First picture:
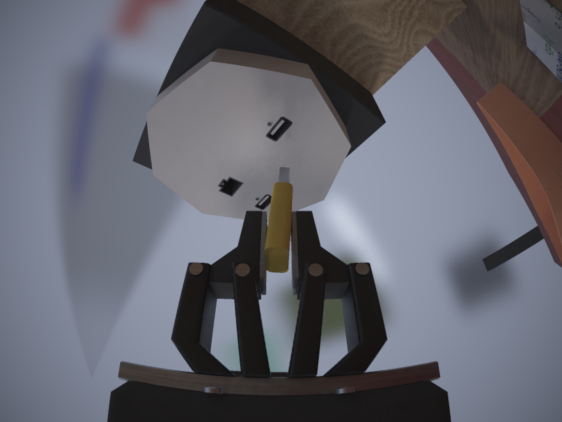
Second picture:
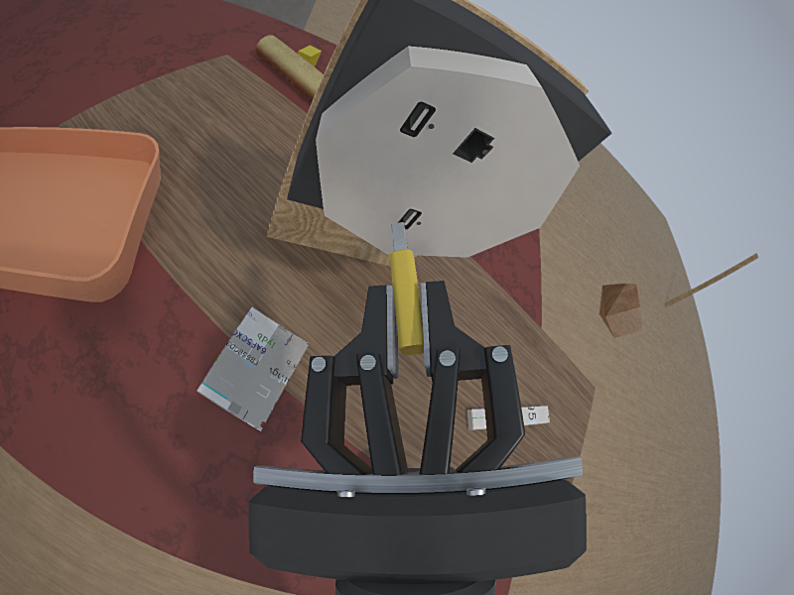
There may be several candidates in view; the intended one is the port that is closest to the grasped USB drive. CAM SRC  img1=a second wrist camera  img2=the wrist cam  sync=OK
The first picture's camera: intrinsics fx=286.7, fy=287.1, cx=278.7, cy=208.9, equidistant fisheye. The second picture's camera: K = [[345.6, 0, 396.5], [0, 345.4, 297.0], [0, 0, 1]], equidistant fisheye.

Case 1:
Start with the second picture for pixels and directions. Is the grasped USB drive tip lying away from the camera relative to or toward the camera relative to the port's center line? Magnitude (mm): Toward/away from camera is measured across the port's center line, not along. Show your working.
The second picture: tip at (399, 231), port at (408, 219)
The first picture: tip at (284, 177), port at (278, 129)
Let g be the gap along the axis, d the offset away from the second picture's camera, and s the offset to the right in the second picture
s ≈ -3.9 mm
In the second picture it looks 4.2 mm out along the axis: 0.77 g + 0.63 d + 0.01 s = 4.2
In the first picture it looks 21.6 mm out along the axis: 0.57 g - 0.82 d - 0.06 s = 21.6
Solving: g = 17.1 mm, d = -14.2 mm
Final answer: Toward, 14.2 mm
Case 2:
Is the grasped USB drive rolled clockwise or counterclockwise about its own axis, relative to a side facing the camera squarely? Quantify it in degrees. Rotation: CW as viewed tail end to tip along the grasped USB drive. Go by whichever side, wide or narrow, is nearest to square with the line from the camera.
Counterclockwise, 3°
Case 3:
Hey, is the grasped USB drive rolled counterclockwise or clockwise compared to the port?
Counterclockwise
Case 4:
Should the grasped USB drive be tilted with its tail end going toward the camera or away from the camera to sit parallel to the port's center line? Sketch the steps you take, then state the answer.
If it were straight, the grasped USB drive would be seen about 53° from end-on
It's seen about 58° from end-on
Its tail end leans 58 - 53 = 5° away from the camera, so its tip points toward the camera
Final answer: Toward
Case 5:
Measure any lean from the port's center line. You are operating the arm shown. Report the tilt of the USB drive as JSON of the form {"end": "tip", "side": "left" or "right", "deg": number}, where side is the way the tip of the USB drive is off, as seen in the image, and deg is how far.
{"end": "tip", "side": "left", "deg": 4}
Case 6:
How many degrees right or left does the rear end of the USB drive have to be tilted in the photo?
4° left.
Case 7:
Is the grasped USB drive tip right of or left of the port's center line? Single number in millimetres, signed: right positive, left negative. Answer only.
-3.9
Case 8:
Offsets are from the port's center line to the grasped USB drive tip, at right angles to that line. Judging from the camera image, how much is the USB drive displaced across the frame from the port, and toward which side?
3.9 mm toward the left
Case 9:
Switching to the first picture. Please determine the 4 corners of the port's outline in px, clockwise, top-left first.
(282, 117), (291, 122), (275, 140), (267, 135)
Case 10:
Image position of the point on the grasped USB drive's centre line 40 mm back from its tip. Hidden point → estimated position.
(278, 248)
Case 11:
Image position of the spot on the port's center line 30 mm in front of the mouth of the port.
(278, 174)
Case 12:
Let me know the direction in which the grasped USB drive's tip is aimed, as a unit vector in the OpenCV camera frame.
[0.07, -0.70, 0.71]
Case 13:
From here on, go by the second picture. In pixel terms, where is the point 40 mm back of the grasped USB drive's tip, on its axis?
(411, 334)
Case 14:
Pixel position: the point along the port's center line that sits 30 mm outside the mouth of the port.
(411, 279)
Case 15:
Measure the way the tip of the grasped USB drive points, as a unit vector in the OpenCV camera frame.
[-0.10, -0.93, 0.36]
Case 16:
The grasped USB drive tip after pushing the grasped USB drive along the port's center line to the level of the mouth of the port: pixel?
(398, 198)
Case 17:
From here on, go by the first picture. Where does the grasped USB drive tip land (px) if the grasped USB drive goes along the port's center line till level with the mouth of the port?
(284, 153)
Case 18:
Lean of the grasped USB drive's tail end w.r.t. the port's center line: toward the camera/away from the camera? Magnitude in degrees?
Toward, 6°
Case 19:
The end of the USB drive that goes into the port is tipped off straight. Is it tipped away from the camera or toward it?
away
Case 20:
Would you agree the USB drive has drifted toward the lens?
No
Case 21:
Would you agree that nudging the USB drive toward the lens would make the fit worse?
No
